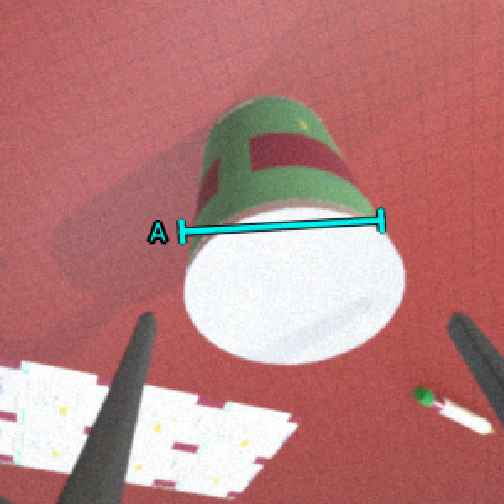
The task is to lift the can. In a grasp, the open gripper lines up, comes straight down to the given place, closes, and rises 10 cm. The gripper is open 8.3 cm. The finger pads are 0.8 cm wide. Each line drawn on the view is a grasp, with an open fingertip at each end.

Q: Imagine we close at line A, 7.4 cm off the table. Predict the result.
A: It's held firmly, and lifts cleanly.
